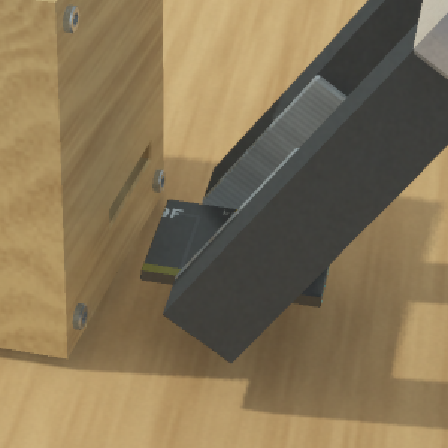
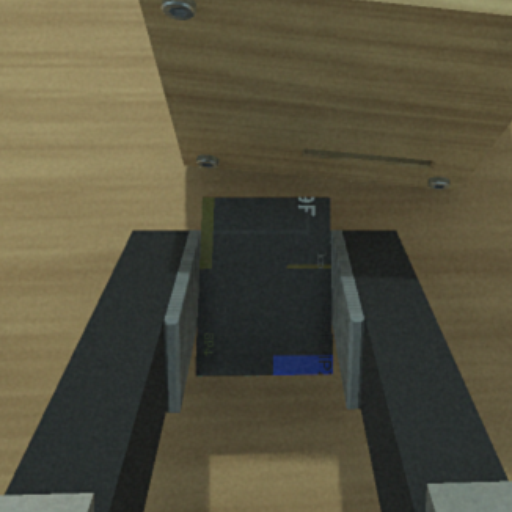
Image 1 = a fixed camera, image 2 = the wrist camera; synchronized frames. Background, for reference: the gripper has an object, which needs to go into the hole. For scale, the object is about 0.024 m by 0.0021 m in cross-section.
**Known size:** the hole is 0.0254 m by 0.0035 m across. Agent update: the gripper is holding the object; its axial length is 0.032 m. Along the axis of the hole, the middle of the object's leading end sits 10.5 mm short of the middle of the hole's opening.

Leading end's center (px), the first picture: (154, 238)
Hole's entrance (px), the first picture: (131, 183)
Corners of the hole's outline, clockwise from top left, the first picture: (150, 143), (150, 159), (110, 226), (110, 210)
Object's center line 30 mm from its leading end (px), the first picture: (318, 263)
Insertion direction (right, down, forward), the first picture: [-0.97, -0.12, 0.20]
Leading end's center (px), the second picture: (266, 198)
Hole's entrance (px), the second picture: (368, 158)
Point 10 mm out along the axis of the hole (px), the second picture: (366, 207)
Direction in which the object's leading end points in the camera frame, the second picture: [-0.02, -0.94, 0.33]
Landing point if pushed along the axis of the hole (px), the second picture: (272, 147)
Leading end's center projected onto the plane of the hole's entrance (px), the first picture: (99, 230)
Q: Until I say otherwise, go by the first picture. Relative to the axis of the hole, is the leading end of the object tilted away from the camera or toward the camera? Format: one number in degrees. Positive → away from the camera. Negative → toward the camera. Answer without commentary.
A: -6
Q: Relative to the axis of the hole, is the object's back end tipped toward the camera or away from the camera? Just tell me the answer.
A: Away
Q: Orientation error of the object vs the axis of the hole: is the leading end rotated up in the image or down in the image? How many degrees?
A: 0°
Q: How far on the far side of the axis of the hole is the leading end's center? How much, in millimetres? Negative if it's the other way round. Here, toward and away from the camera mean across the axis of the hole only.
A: -16.8
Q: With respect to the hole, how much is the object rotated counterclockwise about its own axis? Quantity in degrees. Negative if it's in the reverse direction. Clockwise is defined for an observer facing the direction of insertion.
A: 0
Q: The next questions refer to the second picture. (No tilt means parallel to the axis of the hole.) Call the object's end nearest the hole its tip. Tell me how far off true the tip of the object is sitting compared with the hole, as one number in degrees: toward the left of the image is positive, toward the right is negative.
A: 5°
